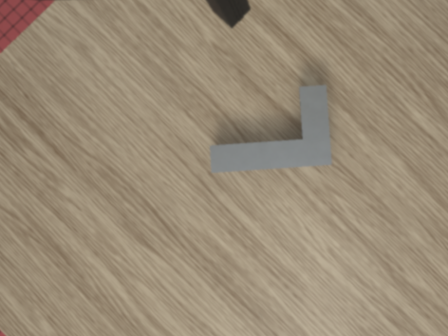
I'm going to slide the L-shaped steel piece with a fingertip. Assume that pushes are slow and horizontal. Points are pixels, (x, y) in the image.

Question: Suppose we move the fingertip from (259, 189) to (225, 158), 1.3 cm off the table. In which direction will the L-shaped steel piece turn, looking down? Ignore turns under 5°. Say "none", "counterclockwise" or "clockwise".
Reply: clockwise
